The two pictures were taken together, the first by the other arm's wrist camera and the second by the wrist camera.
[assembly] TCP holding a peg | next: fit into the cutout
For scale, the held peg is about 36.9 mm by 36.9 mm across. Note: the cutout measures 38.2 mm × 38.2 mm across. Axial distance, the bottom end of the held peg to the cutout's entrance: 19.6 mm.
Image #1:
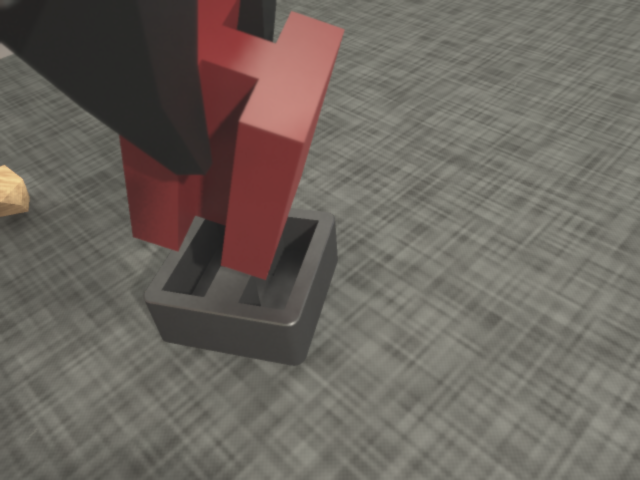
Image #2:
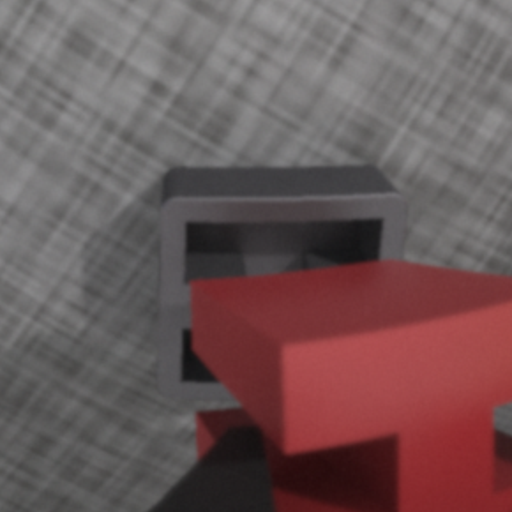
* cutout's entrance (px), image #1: [244, 253]
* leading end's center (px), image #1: [222, 206]
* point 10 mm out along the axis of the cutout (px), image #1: [238, 229]
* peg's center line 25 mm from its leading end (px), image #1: [229, 147]
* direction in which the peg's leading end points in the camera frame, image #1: [-0.21, 0.53, 0.82]
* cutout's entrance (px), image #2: [280, 306]
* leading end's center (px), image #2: [298, 369]
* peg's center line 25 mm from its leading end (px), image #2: [351, 405]
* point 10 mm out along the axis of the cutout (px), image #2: [287, 331]
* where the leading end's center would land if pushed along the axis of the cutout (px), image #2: [284, 317]
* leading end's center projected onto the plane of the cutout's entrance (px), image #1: [235, 254]

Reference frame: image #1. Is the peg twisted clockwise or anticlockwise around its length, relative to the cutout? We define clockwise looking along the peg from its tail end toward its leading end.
anticlockwise

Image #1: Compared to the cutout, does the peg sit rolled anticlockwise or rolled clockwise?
anticlockwise

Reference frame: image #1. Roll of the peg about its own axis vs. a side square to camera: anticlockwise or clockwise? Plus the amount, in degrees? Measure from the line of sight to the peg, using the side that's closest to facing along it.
14° clockwise

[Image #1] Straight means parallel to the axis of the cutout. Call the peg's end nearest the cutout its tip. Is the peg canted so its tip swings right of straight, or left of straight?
Left

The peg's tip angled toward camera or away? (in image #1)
away

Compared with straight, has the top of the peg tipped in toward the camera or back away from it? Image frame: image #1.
It has tipped 18 degrees in toward the camera.

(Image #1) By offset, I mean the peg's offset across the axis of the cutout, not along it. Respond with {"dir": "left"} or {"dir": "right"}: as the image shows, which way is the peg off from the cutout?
{"dir": "left"}

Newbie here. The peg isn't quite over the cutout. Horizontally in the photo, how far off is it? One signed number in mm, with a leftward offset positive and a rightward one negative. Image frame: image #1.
+2.8 mm

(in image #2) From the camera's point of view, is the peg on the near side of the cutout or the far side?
The far side.

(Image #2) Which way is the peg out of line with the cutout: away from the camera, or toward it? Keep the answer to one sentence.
It is out of line away from the camera.
